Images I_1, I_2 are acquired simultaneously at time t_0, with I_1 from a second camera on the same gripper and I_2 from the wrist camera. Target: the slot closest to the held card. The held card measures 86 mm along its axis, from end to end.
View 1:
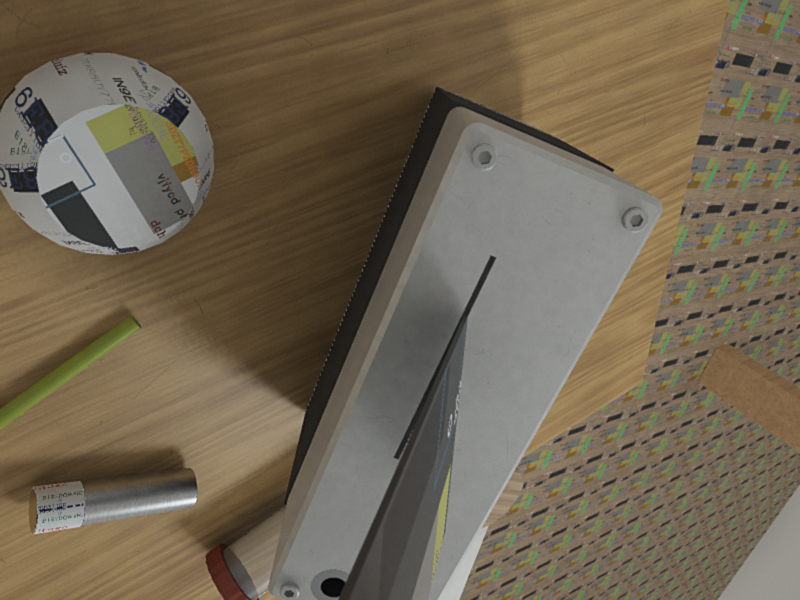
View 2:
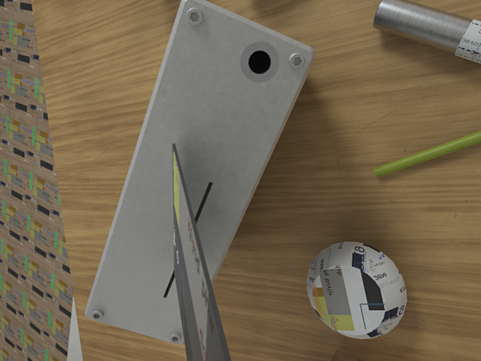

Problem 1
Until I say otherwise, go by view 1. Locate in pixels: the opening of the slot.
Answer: (441, 364)
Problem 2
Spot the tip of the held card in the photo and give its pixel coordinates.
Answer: (454, 429)
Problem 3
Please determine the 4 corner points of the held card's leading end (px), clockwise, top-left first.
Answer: (463, 321), (467, 322), (445, 525), (442, 525)
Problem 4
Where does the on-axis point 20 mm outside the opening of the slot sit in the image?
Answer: (449, 413)
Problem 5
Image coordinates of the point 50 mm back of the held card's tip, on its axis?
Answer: (406, 581)
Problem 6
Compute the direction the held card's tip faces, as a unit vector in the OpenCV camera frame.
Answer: [0.22, -0.26, 0.94]
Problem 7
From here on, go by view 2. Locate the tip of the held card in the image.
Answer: (174, 213)
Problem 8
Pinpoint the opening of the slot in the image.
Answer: (186, 243)
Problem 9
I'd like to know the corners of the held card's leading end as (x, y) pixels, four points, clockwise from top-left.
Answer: (172, 147), (175, 147), (176, 269), (174, 269)
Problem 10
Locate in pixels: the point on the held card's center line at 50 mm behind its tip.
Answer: (194, 325)
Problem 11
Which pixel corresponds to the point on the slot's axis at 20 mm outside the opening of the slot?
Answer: (179, 276)
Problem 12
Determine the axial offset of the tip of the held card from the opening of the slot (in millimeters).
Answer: 3.5 mm
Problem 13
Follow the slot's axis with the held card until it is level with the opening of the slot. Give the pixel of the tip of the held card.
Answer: (176, 209)
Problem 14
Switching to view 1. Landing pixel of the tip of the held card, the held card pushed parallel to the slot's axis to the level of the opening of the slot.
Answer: (452, 420)
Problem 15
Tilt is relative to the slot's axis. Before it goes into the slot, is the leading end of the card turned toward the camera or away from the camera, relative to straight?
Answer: away
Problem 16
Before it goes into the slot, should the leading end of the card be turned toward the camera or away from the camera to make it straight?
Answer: toward
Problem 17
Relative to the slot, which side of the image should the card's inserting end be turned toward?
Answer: Left
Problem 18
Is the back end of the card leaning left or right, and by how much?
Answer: Left, 12.4°
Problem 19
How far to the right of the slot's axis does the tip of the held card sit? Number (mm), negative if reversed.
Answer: 0.5
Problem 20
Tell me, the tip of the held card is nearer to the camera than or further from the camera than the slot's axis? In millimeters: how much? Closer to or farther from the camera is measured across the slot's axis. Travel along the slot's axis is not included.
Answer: further, 14.9 mm
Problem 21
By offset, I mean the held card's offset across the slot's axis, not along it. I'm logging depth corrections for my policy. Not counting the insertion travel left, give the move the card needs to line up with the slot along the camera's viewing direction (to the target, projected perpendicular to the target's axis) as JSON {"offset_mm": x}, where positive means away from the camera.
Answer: {"offset_mm": -14.9}
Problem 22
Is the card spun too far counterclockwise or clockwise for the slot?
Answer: Counterclockwise
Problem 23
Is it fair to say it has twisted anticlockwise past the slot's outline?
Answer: Yes
